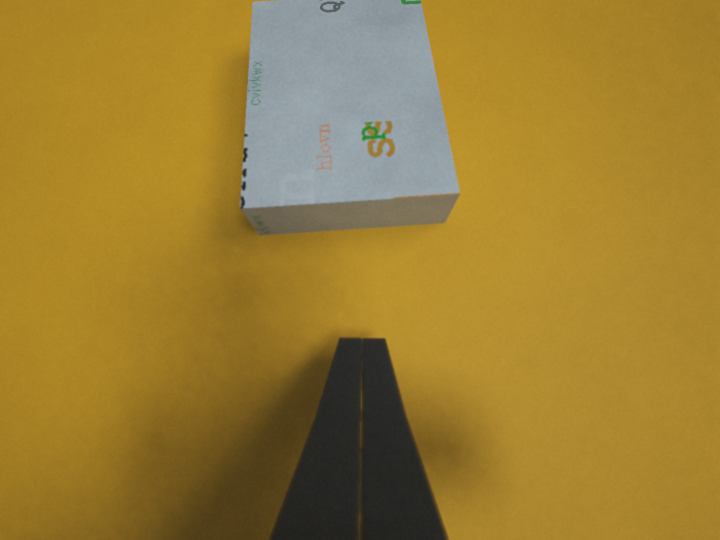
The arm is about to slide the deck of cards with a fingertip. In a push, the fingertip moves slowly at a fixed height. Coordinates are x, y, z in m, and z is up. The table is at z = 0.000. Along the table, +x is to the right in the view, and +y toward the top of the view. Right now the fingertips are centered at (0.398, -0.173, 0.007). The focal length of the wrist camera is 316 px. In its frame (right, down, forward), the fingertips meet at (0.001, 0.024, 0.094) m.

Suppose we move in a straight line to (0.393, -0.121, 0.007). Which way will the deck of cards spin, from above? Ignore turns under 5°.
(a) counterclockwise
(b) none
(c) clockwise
b

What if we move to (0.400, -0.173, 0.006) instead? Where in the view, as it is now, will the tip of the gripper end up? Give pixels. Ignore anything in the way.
(369, 350)
